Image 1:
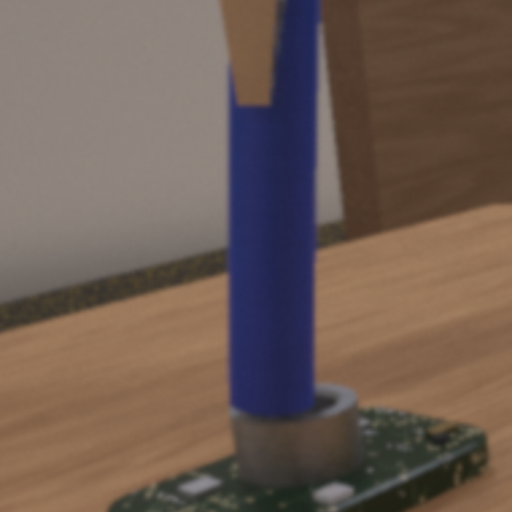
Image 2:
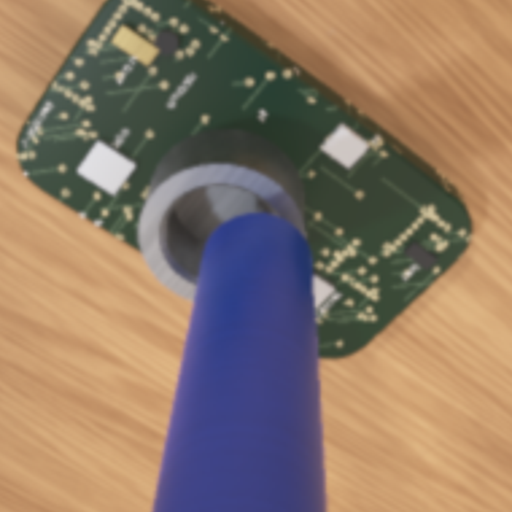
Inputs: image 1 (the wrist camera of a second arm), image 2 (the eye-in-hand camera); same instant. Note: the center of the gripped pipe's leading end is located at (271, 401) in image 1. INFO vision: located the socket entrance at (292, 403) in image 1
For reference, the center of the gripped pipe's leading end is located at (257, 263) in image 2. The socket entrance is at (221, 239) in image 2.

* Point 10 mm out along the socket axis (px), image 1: (287, 367)
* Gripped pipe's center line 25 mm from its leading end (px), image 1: (271, 307)
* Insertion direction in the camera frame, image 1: [0.10, 0.97, 0.20]
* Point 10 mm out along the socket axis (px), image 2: (218, 266)
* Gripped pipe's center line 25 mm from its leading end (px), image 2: (253, 325)
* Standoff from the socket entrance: 3.1 mm
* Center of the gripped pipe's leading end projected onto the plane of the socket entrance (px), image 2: (257, 255)
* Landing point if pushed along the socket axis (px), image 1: (273, 412)
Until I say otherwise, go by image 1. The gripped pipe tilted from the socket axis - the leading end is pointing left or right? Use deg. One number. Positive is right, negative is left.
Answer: -7.3
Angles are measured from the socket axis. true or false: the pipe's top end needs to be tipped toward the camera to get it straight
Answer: false
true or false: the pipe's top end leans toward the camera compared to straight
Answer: true
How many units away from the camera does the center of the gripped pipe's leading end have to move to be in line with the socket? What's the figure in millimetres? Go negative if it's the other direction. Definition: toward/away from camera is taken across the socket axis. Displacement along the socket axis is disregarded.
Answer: 6.2
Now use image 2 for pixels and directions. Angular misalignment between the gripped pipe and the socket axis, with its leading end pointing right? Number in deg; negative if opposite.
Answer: 0.6
